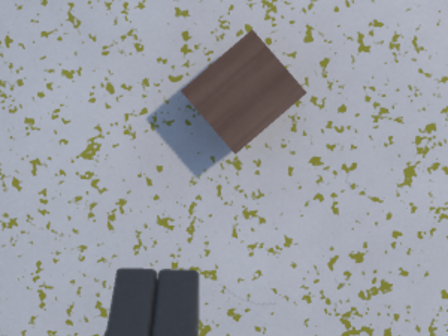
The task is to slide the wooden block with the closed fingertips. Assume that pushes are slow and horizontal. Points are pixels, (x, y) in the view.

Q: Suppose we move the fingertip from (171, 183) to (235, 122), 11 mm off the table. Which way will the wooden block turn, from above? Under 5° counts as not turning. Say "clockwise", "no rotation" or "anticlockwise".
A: anticlockwise
